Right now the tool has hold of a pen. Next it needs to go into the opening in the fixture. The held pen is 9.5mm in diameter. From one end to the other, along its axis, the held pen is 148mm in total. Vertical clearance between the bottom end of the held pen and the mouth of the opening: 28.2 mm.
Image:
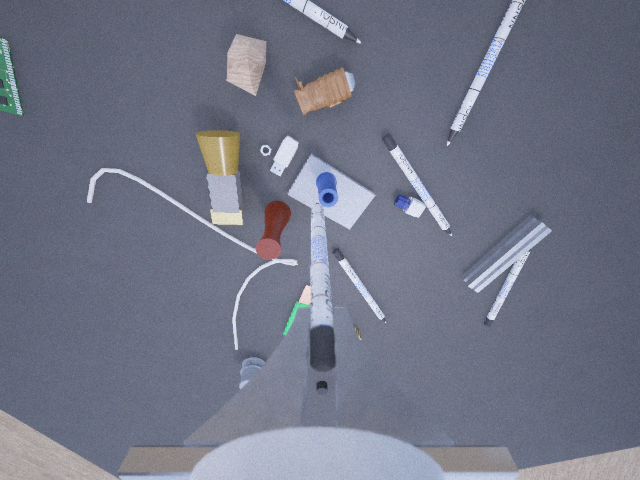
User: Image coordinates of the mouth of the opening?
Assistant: (328, 198)
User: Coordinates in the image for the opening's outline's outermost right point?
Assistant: (333, 197)
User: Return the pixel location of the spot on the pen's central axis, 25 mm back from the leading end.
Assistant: (317, 215)
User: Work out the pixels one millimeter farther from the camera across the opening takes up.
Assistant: 1.0
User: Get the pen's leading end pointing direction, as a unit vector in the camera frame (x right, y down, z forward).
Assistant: [-0.04, -0.49, 0.87]
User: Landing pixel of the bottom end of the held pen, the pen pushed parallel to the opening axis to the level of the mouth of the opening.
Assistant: (316, 190)
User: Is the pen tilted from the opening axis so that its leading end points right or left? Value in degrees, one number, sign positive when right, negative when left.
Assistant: 0
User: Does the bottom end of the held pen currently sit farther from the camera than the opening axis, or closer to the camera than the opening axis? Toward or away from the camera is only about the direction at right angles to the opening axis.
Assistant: Closer
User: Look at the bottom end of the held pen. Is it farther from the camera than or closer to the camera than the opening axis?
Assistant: Closer
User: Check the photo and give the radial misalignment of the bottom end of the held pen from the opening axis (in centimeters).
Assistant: 1.31
